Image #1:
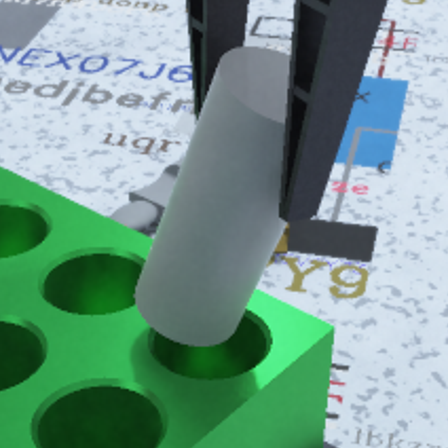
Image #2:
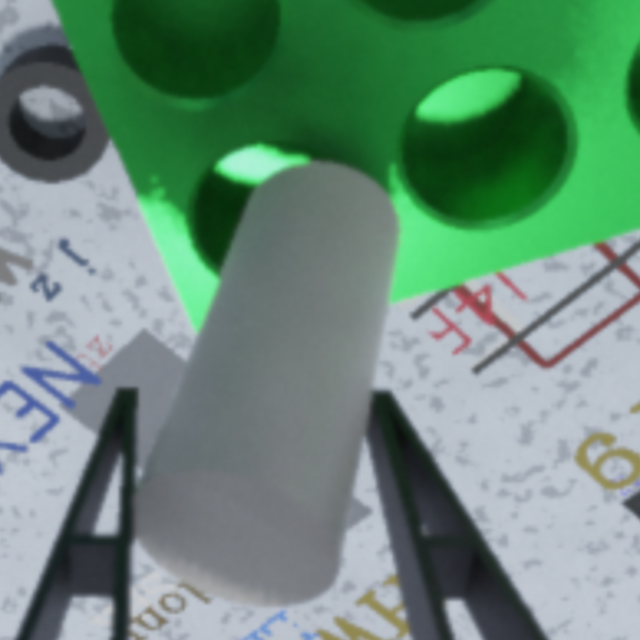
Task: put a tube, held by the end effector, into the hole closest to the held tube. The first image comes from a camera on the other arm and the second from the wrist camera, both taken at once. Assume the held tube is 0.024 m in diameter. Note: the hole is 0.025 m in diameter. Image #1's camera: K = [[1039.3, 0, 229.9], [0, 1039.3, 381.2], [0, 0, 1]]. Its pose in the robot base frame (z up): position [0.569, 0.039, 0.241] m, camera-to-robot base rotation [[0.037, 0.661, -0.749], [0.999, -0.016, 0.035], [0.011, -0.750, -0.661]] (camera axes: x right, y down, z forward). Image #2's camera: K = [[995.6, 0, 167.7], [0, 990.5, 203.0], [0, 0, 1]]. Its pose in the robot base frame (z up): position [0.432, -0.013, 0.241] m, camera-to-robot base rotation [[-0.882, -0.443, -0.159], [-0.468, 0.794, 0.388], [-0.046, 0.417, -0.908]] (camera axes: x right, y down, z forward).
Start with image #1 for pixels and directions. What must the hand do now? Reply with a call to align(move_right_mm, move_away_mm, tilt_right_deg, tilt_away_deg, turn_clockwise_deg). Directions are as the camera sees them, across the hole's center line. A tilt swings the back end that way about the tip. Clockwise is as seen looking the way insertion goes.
align(5.3, -6.1, -18, 7, 0)
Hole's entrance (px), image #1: [210, 338]
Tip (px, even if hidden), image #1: [185, 308]
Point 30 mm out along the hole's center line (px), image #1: [209, 222]
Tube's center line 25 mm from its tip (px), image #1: [221, 225]
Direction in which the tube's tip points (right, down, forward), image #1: [-0.32, 0.64, 0.70]
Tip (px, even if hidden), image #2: [323, 221]
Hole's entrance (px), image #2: [271, 220]
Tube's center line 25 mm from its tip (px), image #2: [292, 331]
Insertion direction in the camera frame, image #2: [0.05, -0.42, 0.91]
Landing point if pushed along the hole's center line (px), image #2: [321, 211]
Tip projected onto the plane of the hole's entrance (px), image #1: [186, 321]
